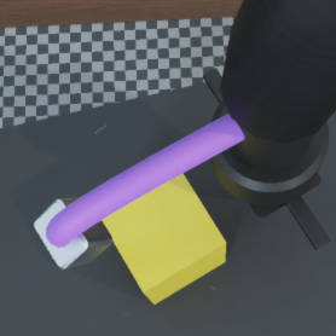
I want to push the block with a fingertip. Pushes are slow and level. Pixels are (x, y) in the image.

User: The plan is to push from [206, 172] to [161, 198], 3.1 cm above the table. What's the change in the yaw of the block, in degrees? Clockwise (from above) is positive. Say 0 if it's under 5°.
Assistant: -24
